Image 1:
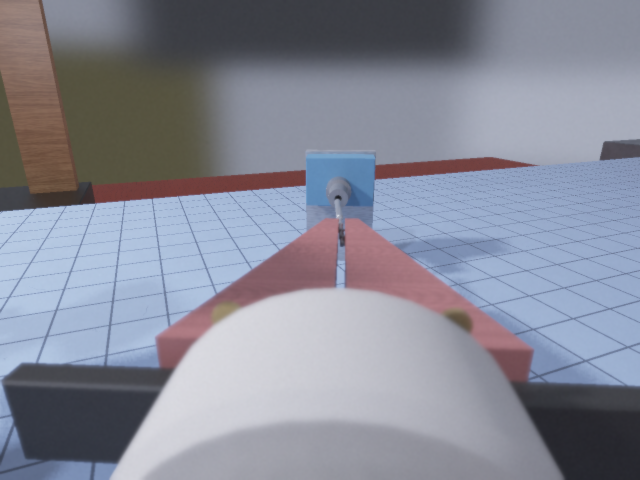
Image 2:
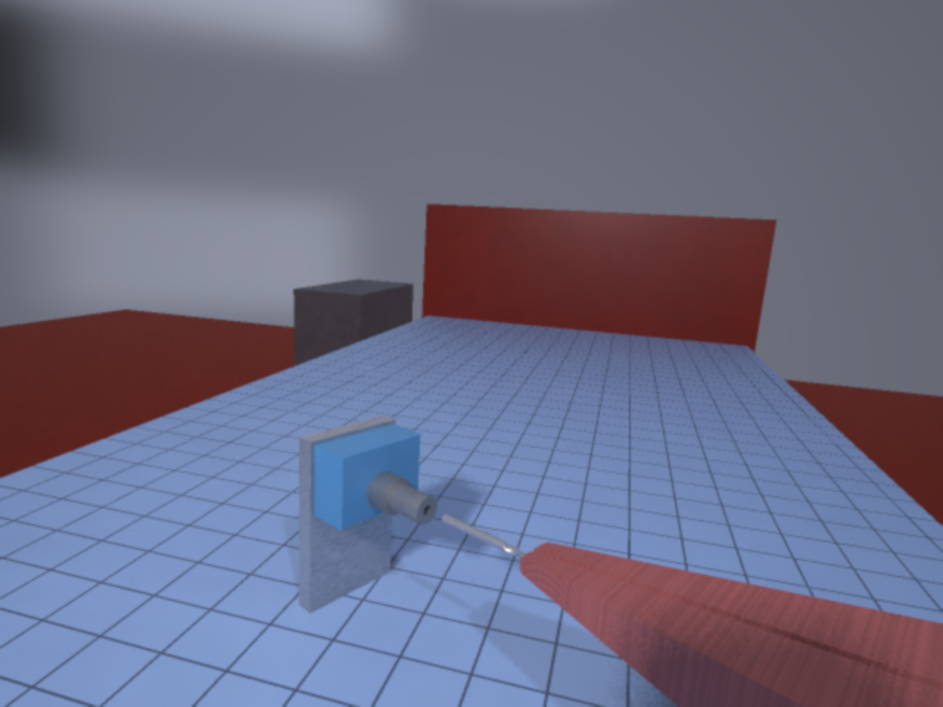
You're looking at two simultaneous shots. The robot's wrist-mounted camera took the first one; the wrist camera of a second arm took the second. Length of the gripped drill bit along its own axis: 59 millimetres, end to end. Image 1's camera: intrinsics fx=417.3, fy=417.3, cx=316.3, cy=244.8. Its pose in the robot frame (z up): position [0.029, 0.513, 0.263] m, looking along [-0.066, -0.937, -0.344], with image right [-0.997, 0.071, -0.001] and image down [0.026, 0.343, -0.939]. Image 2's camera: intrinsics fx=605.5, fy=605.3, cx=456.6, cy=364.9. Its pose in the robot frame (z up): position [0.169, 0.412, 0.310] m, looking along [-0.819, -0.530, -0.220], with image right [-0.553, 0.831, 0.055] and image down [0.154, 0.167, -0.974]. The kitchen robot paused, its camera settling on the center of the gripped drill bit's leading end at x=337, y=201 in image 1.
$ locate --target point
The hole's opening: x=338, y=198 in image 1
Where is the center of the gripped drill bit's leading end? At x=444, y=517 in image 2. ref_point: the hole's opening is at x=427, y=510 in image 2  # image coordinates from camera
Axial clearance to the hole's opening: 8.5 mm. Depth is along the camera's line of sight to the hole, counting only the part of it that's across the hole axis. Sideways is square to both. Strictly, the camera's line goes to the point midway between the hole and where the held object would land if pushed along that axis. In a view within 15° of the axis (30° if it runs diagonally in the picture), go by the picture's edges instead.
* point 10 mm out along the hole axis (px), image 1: x=337, y=203
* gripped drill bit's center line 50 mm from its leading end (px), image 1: x=342, y=236
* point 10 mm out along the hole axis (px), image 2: x=447, y=520
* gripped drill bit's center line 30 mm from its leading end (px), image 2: x=514, y=551
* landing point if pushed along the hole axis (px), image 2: x=426, y=509
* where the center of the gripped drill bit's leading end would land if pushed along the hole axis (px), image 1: x=337, y=197

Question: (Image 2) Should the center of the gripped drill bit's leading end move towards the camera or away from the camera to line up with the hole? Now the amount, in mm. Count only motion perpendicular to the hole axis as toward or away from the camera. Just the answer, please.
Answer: away, 0.5 mm

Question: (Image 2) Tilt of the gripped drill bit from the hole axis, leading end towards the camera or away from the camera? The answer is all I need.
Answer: towards

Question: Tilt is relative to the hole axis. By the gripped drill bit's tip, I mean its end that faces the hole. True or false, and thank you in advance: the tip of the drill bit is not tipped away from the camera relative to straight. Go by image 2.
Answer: True

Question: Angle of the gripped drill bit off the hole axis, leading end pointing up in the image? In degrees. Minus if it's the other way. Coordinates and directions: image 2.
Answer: 0
